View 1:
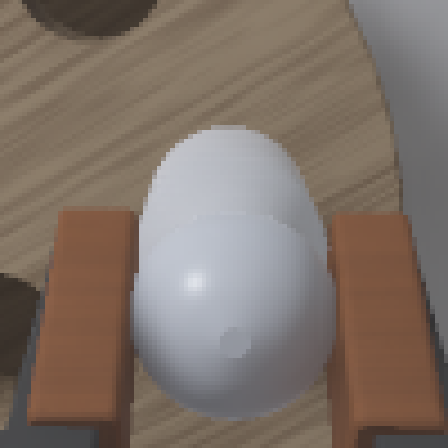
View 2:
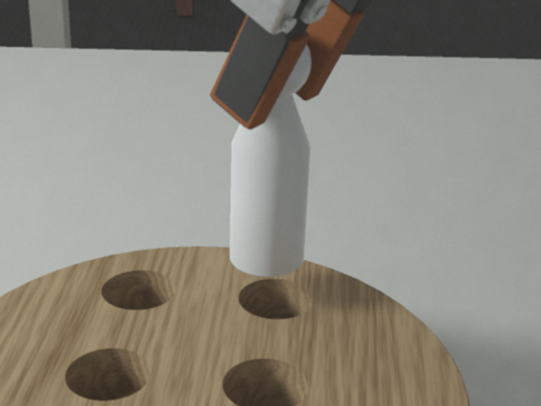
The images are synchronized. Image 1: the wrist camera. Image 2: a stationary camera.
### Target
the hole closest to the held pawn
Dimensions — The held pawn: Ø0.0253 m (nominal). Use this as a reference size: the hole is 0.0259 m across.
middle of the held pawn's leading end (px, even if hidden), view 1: x=227, y=205
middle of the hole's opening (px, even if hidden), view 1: x=230, y=212
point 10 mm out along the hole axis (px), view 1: x=231, y=222
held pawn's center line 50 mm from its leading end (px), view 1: x=231, y=274
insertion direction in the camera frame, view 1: [0.03, -0.22, 0.98]
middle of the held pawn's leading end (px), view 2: x=266, y=258
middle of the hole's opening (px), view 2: x=275, y=298
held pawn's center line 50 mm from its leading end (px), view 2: x=271, y=121
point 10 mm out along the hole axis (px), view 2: x=276, y=273
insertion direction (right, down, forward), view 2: [-0.03, 0.89, 0.45]
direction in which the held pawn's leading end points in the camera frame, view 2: [-0.03, 0.89, 0.46]
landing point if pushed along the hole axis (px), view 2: x=265, y=295
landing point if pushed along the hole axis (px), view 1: x=226, y=191
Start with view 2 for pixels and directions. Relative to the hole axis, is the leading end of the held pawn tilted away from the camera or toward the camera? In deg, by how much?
away, 1°
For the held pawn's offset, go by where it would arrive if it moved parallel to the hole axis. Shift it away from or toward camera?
Toward
